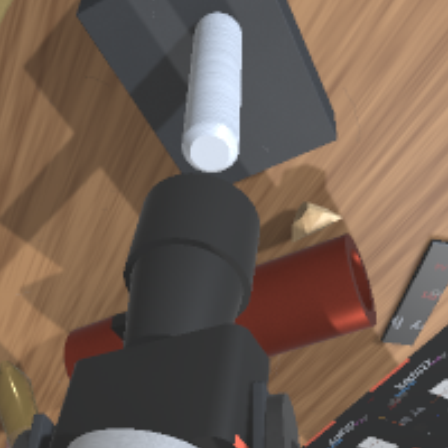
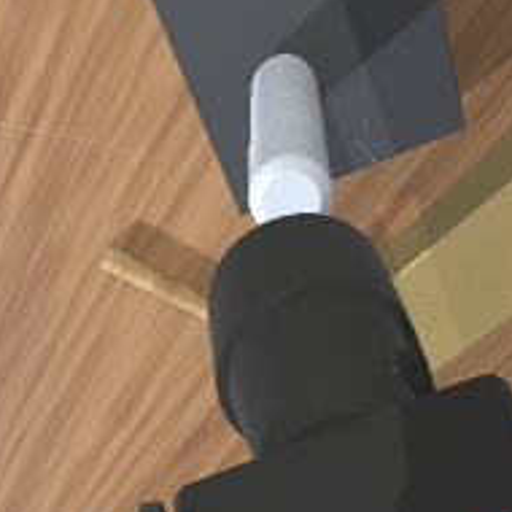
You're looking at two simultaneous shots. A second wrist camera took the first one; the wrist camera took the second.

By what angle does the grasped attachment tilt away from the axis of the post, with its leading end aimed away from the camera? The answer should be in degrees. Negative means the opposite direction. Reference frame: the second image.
1
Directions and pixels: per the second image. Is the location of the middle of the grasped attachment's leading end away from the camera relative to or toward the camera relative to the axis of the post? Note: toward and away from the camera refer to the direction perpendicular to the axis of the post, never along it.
Away
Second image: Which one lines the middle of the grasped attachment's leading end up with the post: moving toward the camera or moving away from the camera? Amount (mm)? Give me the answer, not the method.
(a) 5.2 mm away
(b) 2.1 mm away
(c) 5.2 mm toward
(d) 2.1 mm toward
d
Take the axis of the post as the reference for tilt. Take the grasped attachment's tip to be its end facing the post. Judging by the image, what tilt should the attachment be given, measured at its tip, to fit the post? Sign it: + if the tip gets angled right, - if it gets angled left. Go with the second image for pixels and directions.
6°
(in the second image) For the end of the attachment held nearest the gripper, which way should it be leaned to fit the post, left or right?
left
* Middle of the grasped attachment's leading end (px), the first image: (201, 222)
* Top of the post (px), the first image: (209, 153)
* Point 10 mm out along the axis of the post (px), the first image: (208, 180)
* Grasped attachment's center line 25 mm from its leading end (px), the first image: (181, 313)
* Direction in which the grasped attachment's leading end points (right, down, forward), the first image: [0.11, -0.83, 0.55]
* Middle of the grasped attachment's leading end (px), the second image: (297, 302)
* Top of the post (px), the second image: (291, 203)
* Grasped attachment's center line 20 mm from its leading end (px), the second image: (321, 386)
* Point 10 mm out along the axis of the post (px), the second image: (292, 231)
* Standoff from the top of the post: 26.6 mm
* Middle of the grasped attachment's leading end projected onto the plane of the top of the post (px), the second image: (292, 216)
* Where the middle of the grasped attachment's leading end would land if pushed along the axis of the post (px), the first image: (207, 145)
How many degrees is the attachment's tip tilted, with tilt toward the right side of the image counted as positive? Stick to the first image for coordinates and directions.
6°
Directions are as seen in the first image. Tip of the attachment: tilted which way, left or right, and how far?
6° to the right
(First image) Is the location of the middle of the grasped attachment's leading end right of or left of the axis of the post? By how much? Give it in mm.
0.7 mm left
